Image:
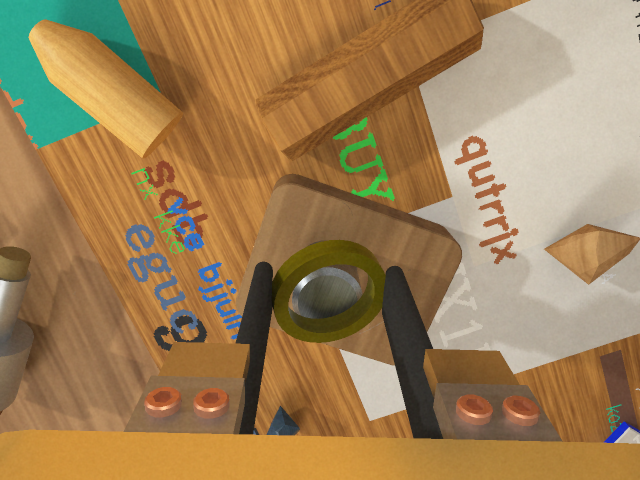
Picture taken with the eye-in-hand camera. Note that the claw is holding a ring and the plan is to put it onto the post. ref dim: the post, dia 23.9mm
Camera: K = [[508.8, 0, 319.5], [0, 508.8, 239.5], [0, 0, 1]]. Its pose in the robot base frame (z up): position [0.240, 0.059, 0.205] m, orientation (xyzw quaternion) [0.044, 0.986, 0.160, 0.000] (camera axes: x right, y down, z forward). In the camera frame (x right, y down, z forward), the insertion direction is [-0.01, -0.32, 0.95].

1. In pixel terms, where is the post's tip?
(327, 303)
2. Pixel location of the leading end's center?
(326, 286)
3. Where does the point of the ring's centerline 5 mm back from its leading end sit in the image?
(330, 296)
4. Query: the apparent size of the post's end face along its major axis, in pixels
60 px
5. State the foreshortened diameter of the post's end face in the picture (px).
54 px
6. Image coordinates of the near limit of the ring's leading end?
(327, 239)
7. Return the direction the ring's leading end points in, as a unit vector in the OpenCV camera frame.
[-0.25, -0.56, 0.79]
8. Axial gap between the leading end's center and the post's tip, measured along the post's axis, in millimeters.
6.6 mm
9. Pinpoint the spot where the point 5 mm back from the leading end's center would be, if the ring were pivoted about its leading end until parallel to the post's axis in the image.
(327, 293)
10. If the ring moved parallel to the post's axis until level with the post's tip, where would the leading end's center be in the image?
(326, 278)
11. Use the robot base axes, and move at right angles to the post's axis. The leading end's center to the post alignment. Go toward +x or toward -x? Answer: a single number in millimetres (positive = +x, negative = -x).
0.2
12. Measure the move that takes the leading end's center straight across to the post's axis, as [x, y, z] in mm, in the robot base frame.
[0.2, 8.9, 0.0]
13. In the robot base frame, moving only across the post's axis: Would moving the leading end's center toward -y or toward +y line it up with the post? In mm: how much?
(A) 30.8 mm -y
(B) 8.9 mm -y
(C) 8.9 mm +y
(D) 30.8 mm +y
C
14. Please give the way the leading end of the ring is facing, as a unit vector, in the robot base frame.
[0.21, -0.30, -0.93]
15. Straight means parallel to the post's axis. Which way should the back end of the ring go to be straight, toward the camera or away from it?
Toward the camera, by 17.7°.
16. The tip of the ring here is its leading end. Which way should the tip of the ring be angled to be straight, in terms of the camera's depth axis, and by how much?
Away from the camera, 17.7°
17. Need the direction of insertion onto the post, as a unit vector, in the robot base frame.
[0.00, 0.00, -1.00]
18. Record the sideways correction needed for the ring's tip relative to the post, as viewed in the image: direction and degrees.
Right, 12.4°
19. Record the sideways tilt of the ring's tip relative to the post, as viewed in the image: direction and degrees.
Left, 12.4°
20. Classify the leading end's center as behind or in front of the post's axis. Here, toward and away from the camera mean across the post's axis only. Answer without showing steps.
in front
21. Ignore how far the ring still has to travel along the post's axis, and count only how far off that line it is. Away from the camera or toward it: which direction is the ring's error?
Toward the camera.
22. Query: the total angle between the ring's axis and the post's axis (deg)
21.5°
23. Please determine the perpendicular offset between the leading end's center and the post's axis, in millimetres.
8.9 mm
